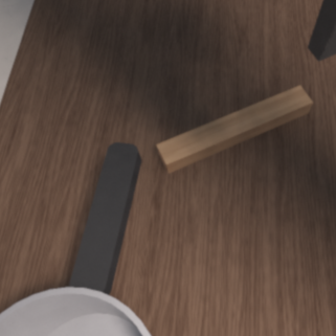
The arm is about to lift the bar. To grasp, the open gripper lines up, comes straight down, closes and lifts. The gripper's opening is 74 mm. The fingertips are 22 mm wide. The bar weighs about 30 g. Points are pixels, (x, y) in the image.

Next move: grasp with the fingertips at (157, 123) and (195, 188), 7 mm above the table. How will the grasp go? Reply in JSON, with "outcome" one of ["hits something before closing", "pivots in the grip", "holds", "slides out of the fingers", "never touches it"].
{"outcome": "holds"}
